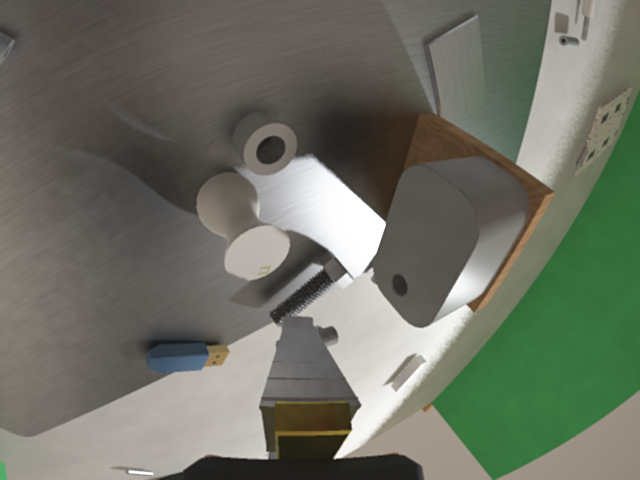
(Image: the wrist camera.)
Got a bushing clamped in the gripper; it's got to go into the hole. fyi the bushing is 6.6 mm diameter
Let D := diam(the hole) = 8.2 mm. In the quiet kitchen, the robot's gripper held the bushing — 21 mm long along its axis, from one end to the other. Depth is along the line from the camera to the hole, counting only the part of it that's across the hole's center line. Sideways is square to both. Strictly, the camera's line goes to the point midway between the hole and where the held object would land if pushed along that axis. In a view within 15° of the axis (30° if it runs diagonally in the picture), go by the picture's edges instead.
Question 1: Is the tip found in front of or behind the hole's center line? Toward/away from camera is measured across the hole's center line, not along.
behind
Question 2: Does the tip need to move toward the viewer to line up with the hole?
yes
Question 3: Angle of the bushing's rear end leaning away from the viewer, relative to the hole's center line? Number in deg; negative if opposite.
-3.5
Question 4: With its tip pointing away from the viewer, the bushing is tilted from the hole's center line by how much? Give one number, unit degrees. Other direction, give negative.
3.5
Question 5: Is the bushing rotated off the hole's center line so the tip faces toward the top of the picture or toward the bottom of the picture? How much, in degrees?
down, 5.8°
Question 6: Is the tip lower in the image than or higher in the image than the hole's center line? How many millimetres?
lower, 7 mm
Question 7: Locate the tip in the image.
(333, 334)
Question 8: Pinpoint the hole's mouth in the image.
(398, 285)
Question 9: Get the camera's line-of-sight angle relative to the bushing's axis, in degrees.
61.8°
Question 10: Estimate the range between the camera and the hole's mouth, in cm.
12.7 cm
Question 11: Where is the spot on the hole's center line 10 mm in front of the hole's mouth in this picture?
(377, 294)
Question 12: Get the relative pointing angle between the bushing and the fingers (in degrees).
66.6°
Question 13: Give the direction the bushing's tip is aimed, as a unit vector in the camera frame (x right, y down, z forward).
[0.86, -0.12, 0.49]
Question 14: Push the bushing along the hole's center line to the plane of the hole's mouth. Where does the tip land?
(390, 309)
